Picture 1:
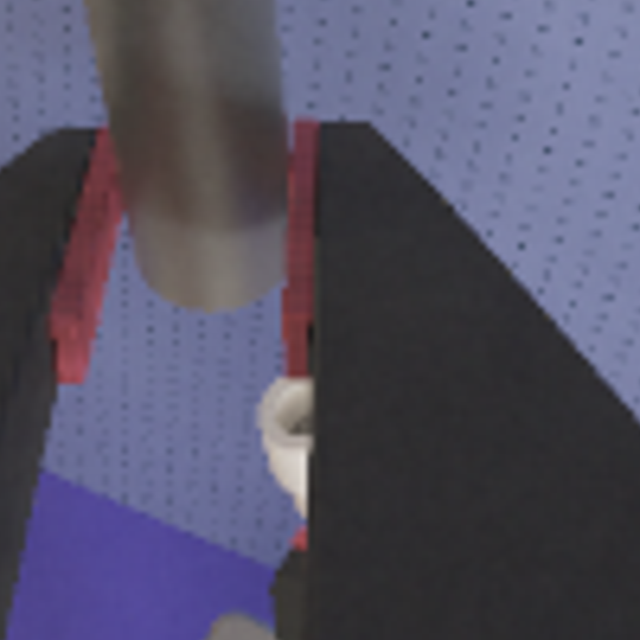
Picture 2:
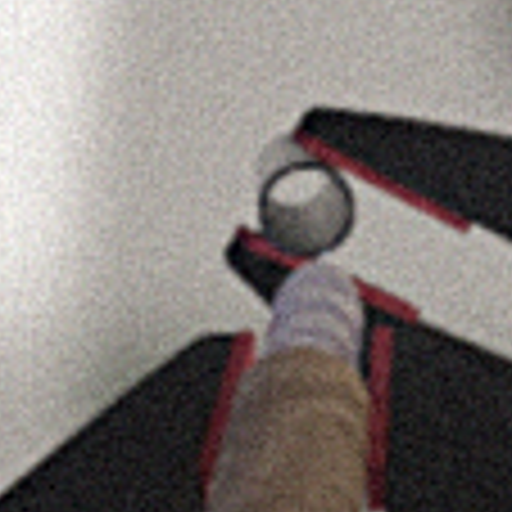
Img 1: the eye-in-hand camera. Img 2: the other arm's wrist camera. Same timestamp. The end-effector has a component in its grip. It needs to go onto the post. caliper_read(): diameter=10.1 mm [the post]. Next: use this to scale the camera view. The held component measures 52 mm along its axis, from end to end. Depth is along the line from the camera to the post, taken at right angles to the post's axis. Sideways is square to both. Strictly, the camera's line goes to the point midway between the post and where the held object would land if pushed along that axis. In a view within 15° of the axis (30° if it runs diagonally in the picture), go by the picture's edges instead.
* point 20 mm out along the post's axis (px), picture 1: x=234, y=291
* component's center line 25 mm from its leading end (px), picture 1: x=186, y=44
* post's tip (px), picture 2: x=320, y=293
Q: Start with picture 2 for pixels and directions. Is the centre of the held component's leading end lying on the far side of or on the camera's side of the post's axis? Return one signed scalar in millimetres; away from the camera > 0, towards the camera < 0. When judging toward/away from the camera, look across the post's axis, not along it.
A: -2.8
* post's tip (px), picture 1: x=303, y=409
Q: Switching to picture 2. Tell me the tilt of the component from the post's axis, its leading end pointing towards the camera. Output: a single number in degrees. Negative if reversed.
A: 12
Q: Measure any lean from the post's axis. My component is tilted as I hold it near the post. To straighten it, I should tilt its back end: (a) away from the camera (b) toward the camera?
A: b
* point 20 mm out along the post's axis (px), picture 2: x=330, y=237
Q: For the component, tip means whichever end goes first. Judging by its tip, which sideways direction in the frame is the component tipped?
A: Right
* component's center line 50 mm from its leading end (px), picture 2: x=293, y=173
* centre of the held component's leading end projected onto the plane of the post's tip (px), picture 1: x=286, y=368
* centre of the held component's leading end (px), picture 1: x=215, y=244
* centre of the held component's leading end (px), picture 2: x=307, y=210
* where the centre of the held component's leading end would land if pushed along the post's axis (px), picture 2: x=294, y=265
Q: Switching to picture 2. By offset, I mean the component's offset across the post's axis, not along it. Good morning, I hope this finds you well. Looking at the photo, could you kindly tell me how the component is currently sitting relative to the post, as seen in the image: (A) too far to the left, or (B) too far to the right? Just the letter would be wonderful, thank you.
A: A
